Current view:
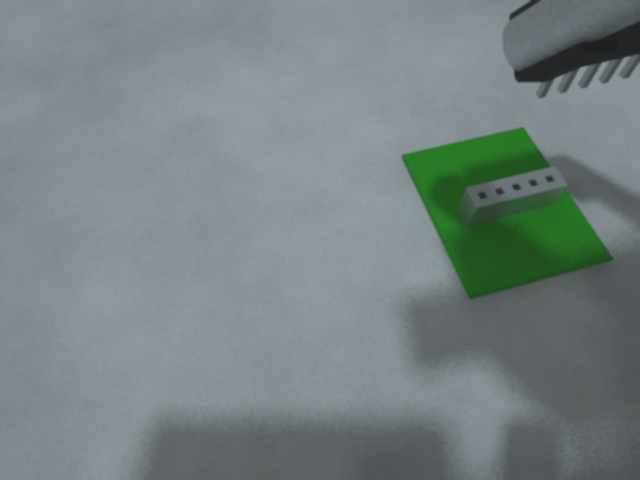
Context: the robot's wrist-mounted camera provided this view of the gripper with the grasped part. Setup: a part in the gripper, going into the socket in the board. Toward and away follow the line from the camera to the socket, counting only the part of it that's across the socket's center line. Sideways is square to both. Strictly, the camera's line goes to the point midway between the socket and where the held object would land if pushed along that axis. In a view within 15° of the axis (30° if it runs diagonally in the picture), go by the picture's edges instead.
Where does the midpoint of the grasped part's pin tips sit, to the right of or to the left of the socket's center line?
right
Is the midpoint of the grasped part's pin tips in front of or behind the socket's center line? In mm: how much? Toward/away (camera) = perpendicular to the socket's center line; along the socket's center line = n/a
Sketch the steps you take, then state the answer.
Leading end at (582, 85), socket at (516, 186)
Gap along the axis ≈ 31.5 mm
Pushed straight in, it lands at (529, 175)
Its miss has a component of 15.3 px away from the viewer
Scale that way ≈ 2.76 px/mm
Offset = 15.3 / 2.76 = 5.5 mm
=> behind, 5.5 mm
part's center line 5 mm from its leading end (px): (593, 66)
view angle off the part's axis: 54°
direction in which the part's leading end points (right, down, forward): [0.03, 0.50, 0.86]
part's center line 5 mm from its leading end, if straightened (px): (593, 66)
